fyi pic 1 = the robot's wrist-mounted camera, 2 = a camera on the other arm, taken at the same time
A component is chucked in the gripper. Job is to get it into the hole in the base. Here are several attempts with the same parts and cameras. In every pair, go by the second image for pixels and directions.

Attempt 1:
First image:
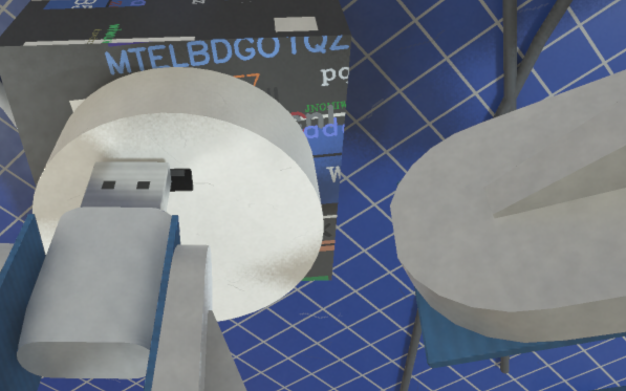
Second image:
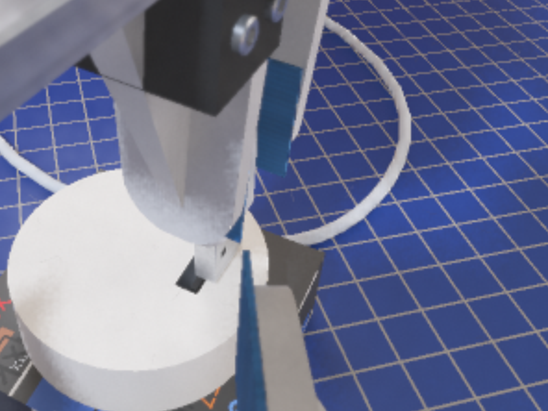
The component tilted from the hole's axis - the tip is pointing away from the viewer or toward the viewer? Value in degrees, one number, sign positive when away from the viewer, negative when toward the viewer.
-1
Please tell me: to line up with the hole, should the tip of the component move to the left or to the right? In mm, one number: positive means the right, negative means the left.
-3.6
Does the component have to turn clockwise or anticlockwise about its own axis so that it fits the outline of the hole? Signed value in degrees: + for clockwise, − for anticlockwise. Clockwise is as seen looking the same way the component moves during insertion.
-2
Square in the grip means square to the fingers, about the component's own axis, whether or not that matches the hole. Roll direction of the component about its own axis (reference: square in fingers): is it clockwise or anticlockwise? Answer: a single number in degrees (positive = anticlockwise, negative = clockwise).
0
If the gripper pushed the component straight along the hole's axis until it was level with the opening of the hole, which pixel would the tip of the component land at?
[219, 260]

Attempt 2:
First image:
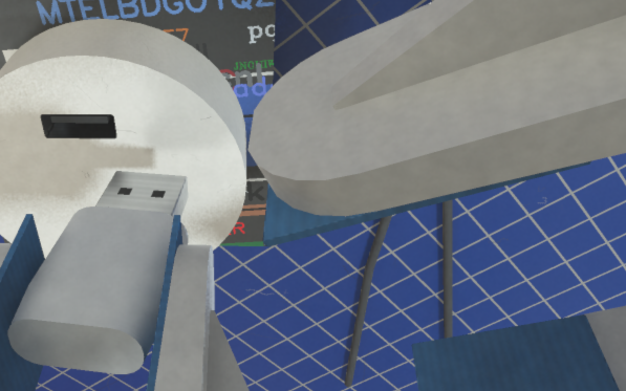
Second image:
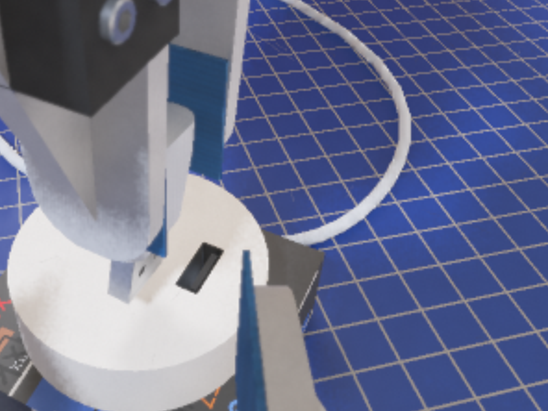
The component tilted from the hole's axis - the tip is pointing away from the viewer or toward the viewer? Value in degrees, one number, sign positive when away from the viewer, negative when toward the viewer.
-3
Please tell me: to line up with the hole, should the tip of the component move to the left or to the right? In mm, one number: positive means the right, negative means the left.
12.1
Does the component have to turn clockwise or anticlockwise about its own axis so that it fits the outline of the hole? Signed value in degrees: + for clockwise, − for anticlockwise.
0
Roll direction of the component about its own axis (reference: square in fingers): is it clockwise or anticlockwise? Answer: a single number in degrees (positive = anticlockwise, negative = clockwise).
0
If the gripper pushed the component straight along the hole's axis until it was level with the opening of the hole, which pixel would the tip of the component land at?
[137, 301]

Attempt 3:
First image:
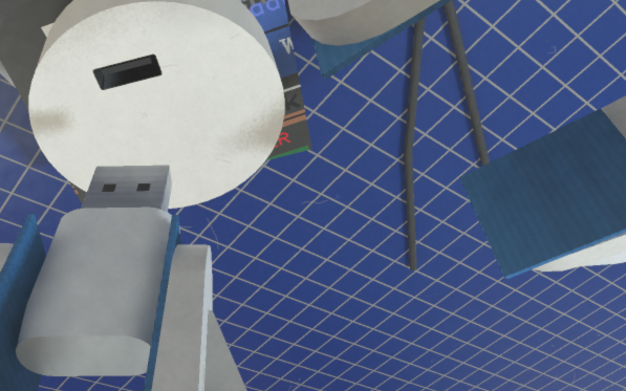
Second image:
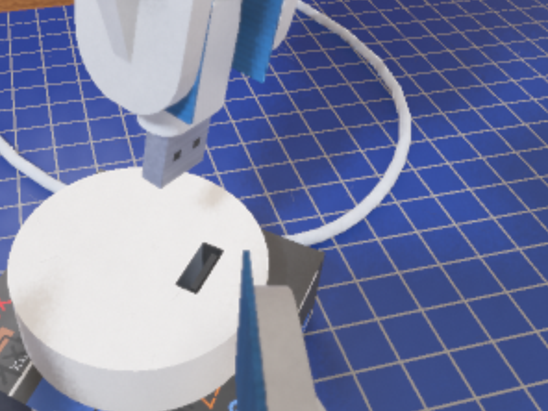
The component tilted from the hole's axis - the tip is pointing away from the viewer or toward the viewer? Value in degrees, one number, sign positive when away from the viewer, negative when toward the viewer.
-3
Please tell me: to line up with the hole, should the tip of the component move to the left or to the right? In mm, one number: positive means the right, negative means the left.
5.3
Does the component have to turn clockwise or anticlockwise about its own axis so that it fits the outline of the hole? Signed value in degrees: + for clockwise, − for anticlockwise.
-11
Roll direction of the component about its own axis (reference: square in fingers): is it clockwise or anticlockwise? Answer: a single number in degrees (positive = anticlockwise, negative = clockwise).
2
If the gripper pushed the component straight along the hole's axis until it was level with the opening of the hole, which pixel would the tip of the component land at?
[173, 256]
